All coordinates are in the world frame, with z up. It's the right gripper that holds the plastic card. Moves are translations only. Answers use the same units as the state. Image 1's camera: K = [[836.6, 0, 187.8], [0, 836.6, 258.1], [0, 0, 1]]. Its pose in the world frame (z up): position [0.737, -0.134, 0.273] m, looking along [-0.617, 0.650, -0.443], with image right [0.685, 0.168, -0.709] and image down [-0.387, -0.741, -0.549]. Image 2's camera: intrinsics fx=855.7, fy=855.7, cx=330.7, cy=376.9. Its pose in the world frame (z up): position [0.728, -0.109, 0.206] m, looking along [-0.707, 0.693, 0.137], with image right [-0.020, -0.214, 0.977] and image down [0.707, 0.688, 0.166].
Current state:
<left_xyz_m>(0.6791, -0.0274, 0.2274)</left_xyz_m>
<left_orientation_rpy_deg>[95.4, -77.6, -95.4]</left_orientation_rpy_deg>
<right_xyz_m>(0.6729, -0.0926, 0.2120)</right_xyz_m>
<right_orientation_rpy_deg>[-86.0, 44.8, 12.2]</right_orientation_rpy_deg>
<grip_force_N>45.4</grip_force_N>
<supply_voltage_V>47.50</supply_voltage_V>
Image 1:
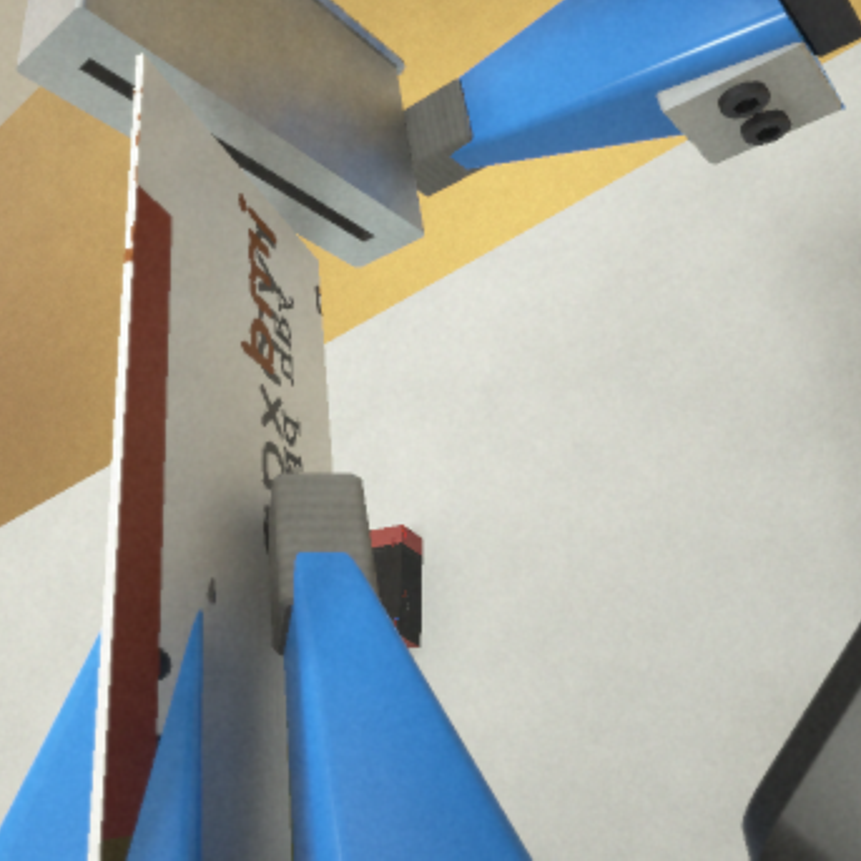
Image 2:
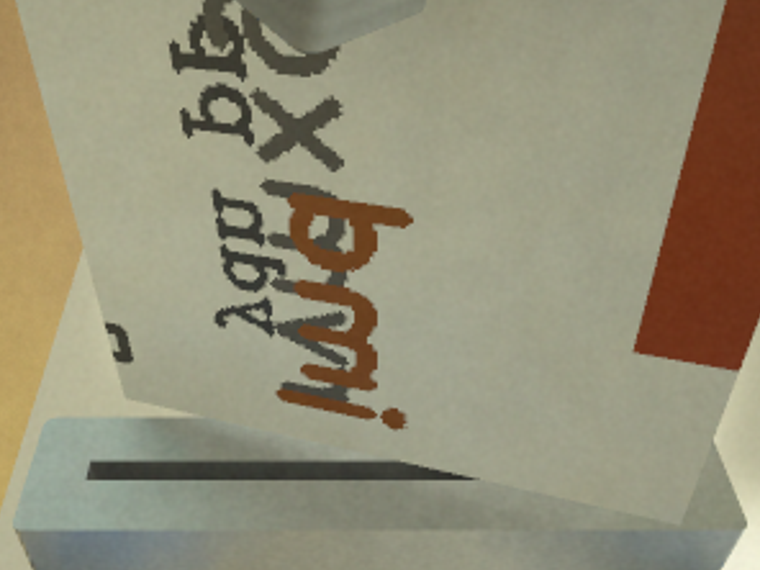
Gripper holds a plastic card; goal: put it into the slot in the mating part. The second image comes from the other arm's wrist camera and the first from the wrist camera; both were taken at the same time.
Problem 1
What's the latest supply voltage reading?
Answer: 47.50 V

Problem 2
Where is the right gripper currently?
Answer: (0.6729, -0.0926, 0.2120)
